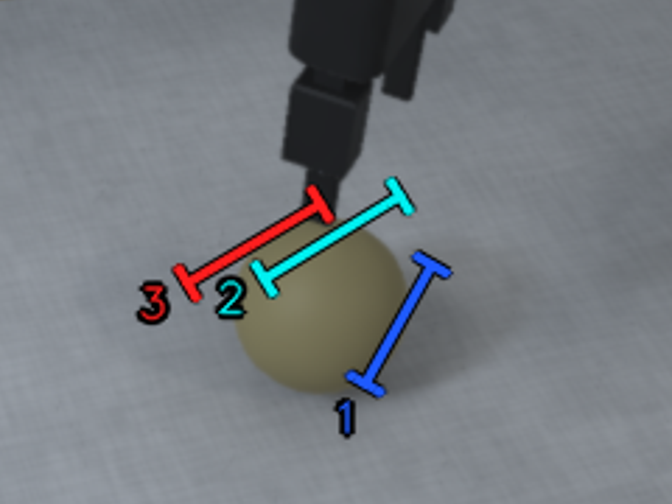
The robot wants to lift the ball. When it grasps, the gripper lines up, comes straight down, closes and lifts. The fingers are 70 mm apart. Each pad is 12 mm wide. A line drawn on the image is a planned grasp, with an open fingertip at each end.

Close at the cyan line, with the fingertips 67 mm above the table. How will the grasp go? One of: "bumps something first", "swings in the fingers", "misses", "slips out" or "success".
misses
